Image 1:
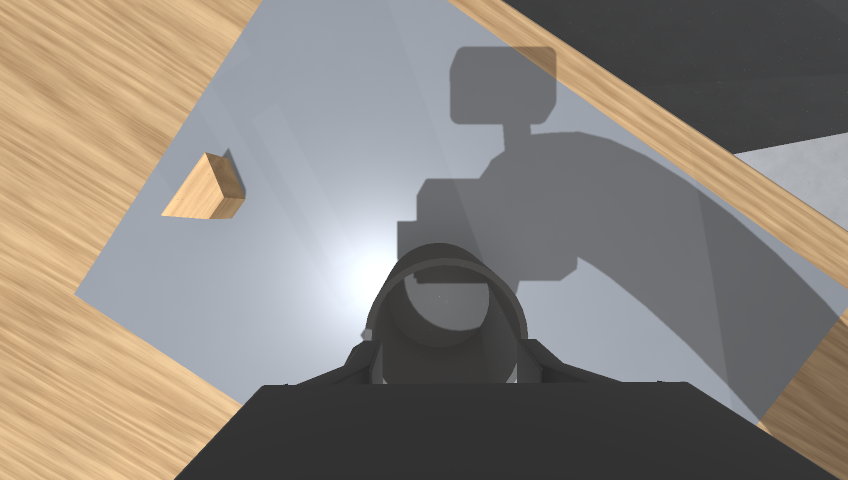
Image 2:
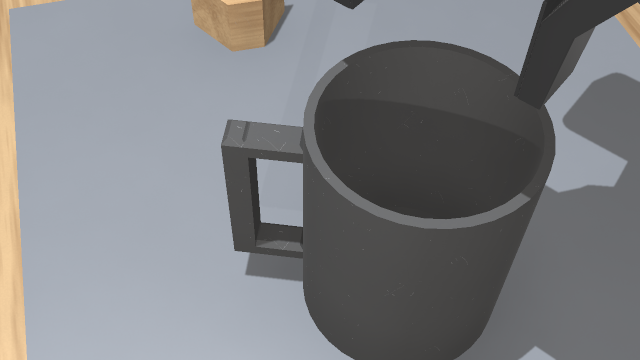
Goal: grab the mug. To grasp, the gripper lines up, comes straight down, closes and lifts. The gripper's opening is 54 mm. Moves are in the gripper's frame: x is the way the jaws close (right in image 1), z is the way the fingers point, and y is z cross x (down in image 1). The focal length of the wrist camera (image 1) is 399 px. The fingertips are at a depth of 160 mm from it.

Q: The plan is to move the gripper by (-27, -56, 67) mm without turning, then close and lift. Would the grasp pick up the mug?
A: No.
